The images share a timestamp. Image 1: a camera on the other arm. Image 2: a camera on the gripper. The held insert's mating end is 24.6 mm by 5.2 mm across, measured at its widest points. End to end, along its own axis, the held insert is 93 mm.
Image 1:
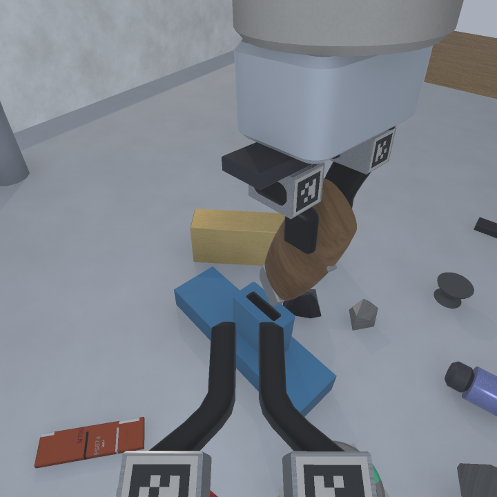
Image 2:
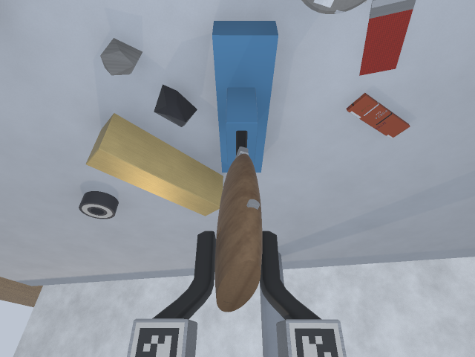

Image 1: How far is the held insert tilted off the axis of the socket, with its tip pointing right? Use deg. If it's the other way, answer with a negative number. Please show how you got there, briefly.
Tip at (267, 290)
50 mm back along its center line: (298, 253)
If it were straight, that would be at (273, 230)
The difference has a component of 26.6 px right
At about 1.9 px/mm, that's 26.6 / 1.9 = 14.0 mm
Its rear end leans asin(14.0 / 50) = 16° that way, so its tip points left
Answer: -16
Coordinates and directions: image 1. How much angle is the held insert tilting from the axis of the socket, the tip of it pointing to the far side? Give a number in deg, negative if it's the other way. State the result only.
15
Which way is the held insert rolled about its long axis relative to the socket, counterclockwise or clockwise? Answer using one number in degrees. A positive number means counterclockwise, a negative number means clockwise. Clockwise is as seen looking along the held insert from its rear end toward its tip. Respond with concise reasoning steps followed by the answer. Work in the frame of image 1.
Across its tip, its midline runs from (262, 277) to (272, 304)
Matched to the socket, that would run from (258, 279) to (276, 302)
So it's rolled about 18° clockwise
Answer: -18
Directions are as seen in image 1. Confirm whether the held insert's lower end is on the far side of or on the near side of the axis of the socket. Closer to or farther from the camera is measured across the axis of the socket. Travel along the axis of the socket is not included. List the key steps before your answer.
Image 1: tip at (267, 290), socket at (263, 305)
Image 2: tip at (237, 160), socket at (241, 145)
Let g be the gap along the axis, d the offset away from image 1's camera, and s the offset to the right in image 1
s ≈ 1.8 mm
In image 1 it looks 9.6 mm out along the axis: 0.62 g + 0.79 d = 9.6
In image 2 it looks -2.5 mm across the axis (right is positive): -0.76 d - 0.65 s = -2.5
Solving: g = 13.3 mm, d = 1.7 mm
Answer: far side
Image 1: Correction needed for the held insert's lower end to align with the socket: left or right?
left
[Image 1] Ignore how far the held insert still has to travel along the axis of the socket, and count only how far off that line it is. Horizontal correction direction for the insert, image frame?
left
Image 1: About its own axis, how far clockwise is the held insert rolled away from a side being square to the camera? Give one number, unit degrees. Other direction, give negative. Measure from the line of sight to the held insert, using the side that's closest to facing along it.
32
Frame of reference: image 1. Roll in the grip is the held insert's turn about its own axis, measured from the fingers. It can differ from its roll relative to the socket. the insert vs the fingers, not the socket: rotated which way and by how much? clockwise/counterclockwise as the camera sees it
clockwise, 18°
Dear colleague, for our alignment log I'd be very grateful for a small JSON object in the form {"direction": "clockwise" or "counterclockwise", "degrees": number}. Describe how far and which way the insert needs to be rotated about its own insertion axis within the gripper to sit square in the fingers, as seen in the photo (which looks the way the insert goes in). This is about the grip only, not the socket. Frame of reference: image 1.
{"direction": "counterclockwise", "degrees": 18}
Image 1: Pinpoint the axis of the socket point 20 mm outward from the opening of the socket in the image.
(265, 285)
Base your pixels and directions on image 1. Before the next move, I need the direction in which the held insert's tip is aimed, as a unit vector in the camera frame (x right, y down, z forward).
[-0.28, 0.49, 0.83]
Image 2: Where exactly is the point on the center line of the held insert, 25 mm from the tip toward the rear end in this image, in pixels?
(237, 180)
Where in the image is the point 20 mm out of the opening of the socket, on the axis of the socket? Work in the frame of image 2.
(241, 168)
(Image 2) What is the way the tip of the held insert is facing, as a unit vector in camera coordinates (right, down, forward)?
[0.00, -0.53, 0.85]
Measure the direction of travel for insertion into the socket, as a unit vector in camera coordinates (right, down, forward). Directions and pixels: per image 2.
[0.00, -0.80, 0.59]
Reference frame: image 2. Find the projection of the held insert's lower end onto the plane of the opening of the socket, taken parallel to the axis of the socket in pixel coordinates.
(237, 145)
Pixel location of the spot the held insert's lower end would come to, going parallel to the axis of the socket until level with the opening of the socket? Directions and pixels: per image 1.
(266, 303)
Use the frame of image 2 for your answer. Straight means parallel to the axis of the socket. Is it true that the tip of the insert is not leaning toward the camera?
Yes
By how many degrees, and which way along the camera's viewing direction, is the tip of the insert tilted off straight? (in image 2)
22° away from the camera
